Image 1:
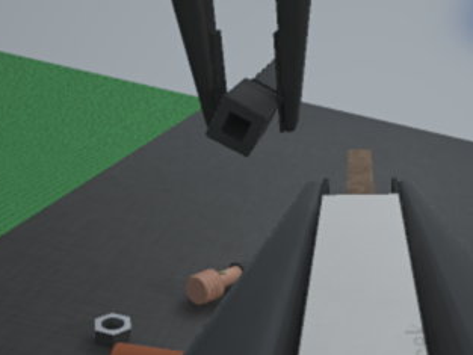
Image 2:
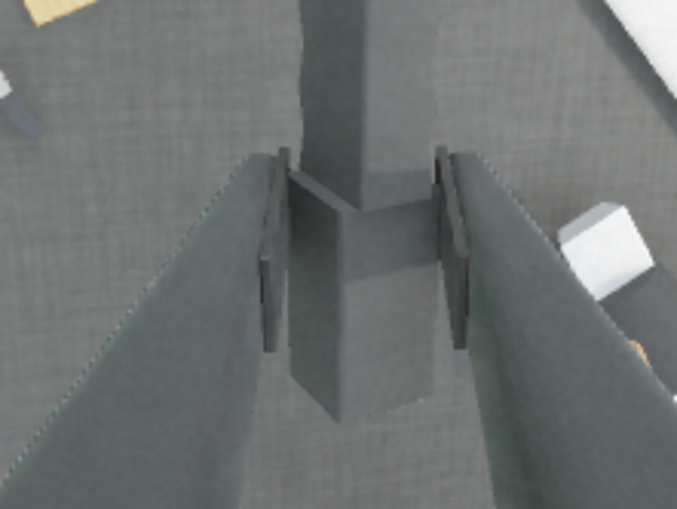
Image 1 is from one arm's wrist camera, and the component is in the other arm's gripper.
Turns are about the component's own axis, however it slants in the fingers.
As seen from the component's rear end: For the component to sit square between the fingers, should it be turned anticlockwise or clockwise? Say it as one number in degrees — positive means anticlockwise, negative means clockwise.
-30
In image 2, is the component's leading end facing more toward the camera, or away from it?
away
